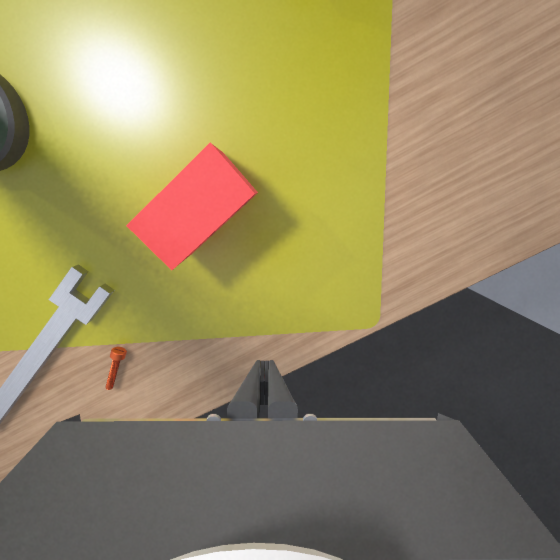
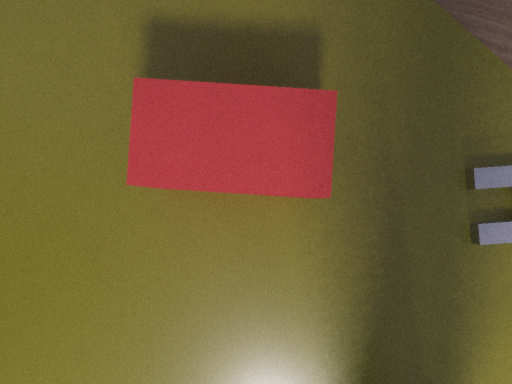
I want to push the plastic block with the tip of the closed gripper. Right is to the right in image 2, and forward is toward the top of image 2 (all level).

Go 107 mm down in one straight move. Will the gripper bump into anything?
No
